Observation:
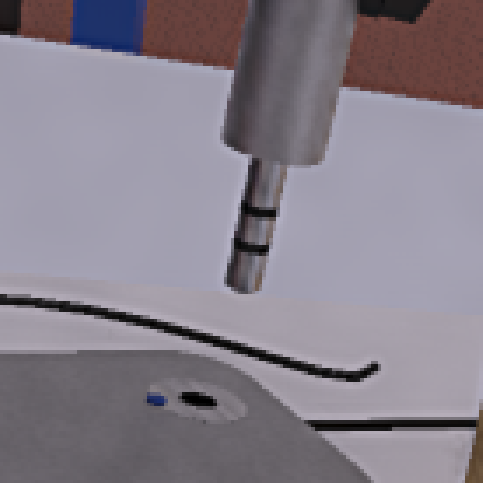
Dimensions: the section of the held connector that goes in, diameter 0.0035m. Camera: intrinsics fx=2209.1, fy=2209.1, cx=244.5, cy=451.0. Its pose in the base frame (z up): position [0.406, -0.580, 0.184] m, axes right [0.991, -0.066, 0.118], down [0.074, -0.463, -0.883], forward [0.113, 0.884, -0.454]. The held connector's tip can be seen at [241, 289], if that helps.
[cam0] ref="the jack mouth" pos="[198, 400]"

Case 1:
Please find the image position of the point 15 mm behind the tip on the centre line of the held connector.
[275, 136]
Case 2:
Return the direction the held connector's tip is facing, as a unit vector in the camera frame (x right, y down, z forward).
[-0.20, 0.89, 0.40]
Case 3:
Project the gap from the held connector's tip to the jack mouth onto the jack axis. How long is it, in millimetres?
12.0 mm
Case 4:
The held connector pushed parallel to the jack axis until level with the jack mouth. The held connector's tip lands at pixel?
[215, 405]
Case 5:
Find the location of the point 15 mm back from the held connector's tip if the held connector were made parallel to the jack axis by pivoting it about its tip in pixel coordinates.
[276, 136]
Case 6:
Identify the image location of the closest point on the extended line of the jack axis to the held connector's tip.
[224, 284]
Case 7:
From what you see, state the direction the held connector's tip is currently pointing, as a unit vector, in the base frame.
[-0.09, -0.05, -0.99]
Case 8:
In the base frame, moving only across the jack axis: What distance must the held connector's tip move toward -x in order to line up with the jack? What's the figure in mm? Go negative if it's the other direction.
1.6
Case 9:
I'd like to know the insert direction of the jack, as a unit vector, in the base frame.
[-0.10, -0.05, -0.99]
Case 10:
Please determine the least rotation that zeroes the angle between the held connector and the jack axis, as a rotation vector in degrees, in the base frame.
[0, 1, 0]
